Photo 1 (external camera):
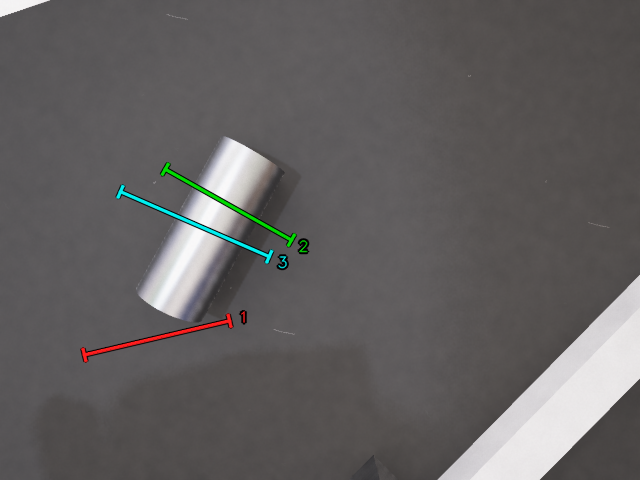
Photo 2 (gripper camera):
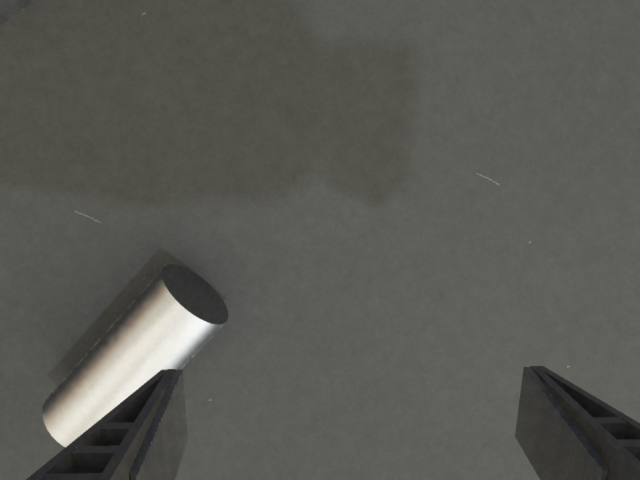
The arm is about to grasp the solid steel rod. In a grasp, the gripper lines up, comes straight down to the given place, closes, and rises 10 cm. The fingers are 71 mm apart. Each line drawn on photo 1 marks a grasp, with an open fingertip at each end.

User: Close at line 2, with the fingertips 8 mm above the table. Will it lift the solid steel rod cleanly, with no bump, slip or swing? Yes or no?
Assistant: Yes
